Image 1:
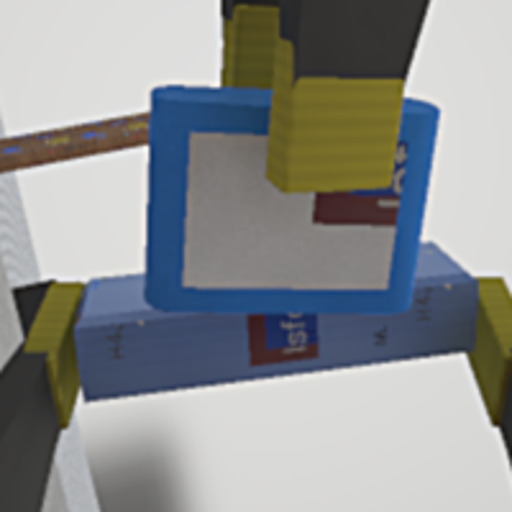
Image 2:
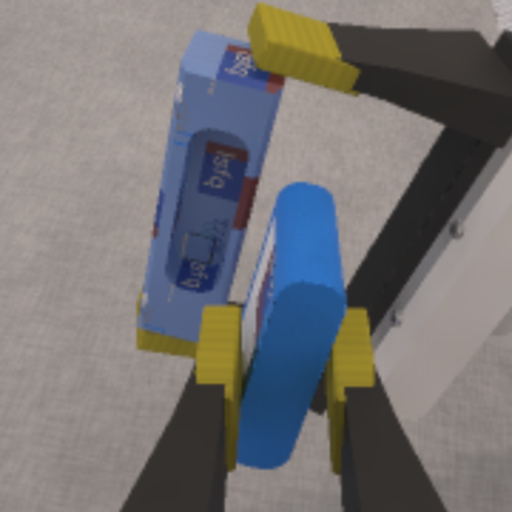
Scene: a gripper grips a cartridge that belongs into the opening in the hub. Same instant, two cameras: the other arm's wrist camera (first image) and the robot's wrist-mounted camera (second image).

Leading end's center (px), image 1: (278,295)
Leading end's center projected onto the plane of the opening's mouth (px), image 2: (286,255)
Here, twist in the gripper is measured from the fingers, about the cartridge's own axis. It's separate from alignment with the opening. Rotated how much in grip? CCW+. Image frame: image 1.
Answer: -14°
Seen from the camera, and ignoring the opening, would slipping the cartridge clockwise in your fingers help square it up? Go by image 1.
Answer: No
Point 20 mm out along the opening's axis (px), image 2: (186,272)
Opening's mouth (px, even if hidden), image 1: (288,275)
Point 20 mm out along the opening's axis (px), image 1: (283,187)
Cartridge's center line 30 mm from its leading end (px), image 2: (283,357)
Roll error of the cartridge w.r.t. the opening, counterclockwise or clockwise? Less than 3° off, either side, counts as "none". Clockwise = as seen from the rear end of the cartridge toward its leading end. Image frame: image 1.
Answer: none
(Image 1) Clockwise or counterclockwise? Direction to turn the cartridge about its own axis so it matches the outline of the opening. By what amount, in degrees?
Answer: Counterclockwise, 1°
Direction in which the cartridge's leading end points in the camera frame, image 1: [-0.07, 0.96, 0.28]
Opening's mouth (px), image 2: (204,217)
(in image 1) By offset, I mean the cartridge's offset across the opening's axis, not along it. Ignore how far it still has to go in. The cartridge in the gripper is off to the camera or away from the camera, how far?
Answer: To the camera, 22.2 mm.
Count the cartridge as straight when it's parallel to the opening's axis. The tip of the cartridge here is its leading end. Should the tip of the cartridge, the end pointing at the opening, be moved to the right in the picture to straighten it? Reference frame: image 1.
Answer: Yes
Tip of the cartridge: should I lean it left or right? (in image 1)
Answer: Right.
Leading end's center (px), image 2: (283,271)
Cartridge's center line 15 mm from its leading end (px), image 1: (285,220)
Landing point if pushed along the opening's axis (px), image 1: (280,323)
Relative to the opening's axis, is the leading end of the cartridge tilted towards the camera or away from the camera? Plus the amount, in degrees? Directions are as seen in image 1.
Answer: Away, 3°
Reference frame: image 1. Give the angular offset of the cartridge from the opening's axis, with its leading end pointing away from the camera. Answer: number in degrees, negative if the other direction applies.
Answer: +3
